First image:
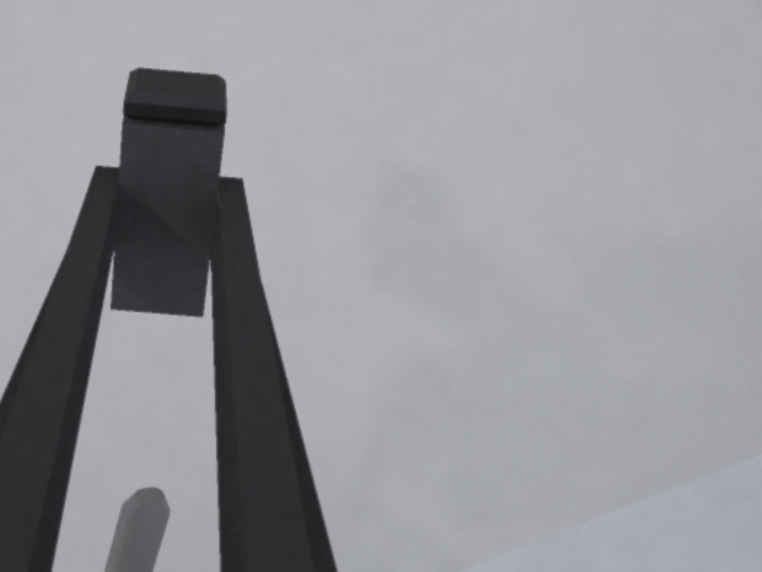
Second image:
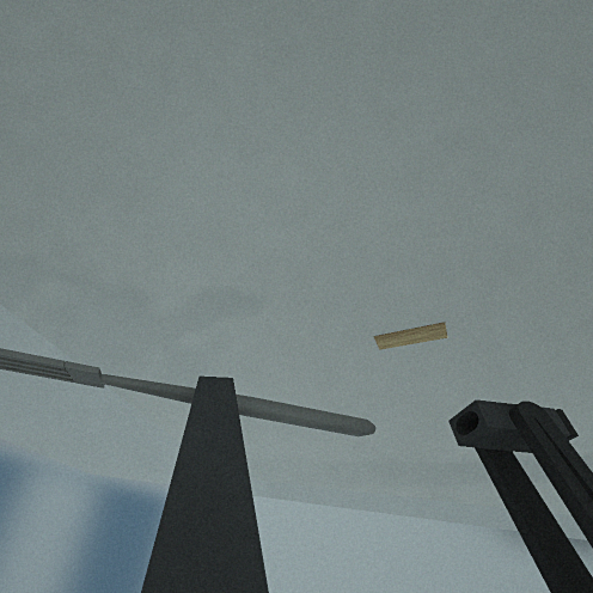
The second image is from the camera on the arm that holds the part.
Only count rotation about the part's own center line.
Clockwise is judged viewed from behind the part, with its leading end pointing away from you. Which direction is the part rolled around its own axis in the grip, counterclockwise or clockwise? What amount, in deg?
22° clockwise
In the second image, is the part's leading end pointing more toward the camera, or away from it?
Away
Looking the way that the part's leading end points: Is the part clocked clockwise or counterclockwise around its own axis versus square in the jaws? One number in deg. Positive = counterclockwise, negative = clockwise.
-22
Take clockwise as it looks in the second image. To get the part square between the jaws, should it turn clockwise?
No
